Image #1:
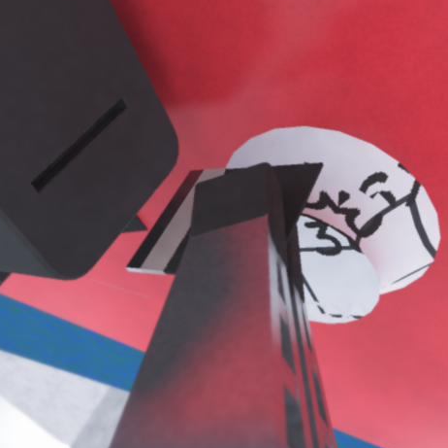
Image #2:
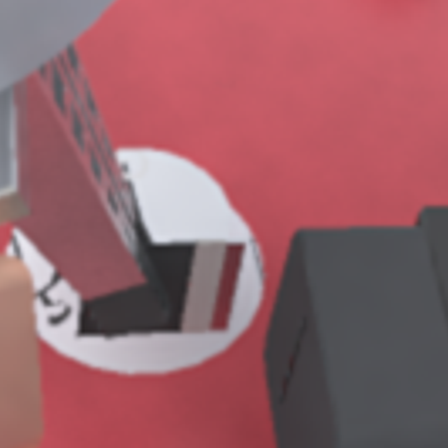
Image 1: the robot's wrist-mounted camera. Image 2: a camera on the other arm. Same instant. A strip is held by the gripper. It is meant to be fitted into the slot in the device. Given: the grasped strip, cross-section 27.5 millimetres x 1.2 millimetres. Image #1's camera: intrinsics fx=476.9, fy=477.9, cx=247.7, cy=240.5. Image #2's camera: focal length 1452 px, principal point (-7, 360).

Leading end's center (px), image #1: (161, 217)
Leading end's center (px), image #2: (236, 286)
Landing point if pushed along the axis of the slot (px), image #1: (131, 216)
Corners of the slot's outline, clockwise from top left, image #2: (303, 317), (305, 326), (280, 406), (279, 397)
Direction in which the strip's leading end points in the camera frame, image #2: [1.00, -0.05, 0.06]
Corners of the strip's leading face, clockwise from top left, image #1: (190, 170), (192, 174), (128, 271), (125, 267)
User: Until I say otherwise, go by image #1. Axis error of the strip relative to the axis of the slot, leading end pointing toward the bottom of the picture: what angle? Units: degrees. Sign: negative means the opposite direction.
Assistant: +1
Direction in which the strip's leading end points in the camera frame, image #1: [-0.82, -0.03, 0.57]
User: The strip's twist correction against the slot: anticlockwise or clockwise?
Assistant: The twist correction is clockwise.
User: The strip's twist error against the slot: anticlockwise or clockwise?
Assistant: The twist error is anticlockwise.
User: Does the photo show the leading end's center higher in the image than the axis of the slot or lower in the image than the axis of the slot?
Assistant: Lower
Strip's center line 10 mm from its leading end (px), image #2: (188, 288)
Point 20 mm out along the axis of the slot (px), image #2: (191, 365)
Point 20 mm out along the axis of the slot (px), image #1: (162, 134)
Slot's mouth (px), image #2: (291, 363)
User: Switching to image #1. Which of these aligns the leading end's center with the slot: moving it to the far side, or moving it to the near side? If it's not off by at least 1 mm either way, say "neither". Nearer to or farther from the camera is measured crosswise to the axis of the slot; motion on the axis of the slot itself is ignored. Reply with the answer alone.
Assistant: Near side
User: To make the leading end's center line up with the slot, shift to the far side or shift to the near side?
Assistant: Near side
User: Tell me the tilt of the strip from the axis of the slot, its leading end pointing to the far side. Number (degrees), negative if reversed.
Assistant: +3
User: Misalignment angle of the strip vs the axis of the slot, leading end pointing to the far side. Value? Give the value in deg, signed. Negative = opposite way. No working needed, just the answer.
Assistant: +3
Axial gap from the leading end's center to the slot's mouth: 8.8 mm
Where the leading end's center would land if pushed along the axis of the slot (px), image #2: (279, 285)
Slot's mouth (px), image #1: (84, 141)
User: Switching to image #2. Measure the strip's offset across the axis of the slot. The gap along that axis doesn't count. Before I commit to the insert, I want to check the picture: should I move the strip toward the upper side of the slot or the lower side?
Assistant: Move it toward the lower side in the picture.
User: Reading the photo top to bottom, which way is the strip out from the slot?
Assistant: Toward the top
